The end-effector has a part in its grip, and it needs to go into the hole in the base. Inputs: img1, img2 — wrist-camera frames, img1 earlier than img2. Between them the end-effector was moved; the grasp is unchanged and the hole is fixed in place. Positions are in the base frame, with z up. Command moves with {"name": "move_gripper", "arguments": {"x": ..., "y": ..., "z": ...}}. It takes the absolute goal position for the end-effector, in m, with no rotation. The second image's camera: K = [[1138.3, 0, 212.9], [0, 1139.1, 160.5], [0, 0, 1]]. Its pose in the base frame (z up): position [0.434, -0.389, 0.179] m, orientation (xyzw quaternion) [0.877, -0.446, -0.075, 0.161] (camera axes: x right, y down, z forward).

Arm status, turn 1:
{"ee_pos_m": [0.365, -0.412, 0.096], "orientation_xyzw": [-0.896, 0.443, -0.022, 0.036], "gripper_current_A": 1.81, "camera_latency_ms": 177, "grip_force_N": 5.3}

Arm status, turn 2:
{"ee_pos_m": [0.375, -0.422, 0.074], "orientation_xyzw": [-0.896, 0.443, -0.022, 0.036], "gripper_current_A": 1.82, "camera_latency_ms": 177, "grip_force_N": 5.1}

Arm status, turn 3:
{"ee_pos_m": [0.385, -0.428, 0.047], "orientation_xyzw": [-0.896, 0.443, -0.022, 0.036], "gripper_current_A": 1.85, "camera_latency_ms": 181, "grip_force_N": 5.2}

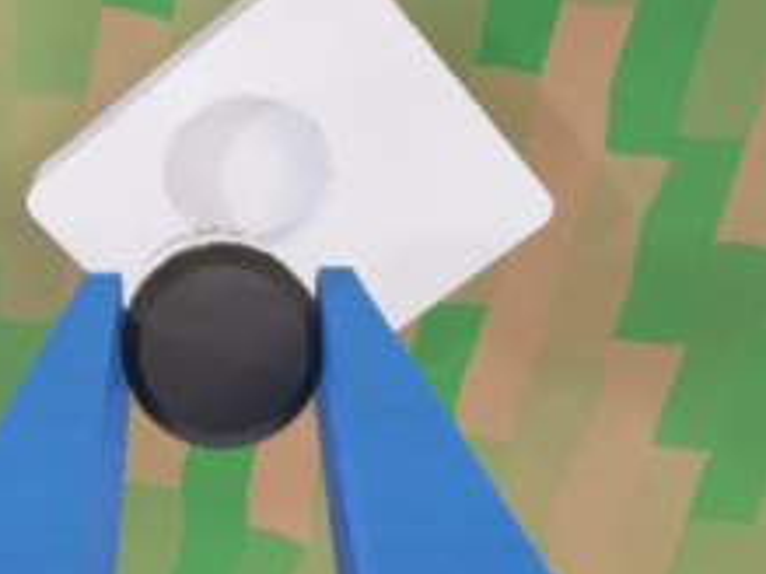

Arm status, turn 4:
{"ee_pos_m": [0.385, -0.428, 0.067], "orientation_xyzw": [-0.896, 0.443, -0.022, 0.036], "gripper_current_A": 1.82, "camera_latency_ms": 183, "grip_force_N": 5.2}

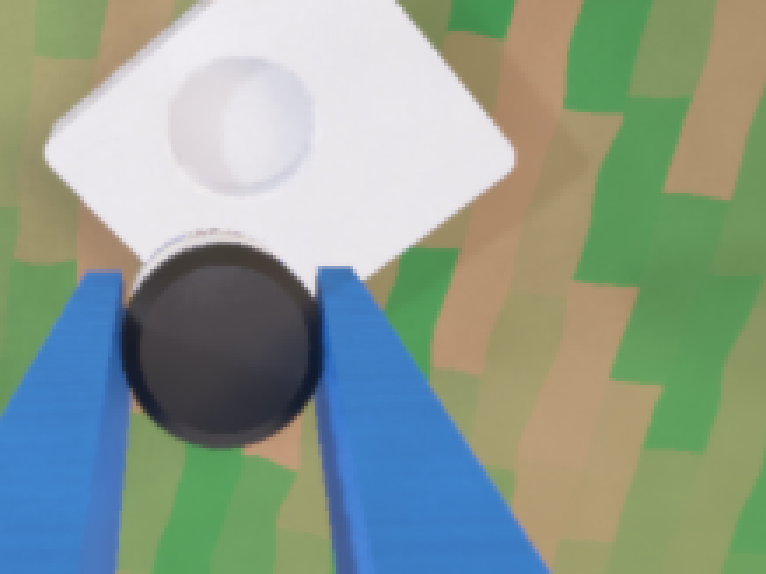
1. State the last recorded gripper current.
1.82 A

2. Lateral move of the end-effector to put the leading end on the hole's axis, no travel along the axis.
{"name": "move_gripper", "arguments": {"x": 0.396, "y": -0.426, "z": 0.067}}

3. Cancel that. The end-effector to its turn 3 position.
{"name": "move_gripper", "arguments": {"x": 0.385, "y": -0.428, "z": 0.047}}

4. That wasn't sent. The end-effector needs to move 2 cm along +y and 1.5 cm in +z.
{"name": "move_gripper", "arguments": {"x": 0.385, "y": -0.408, "z": 0.082}}
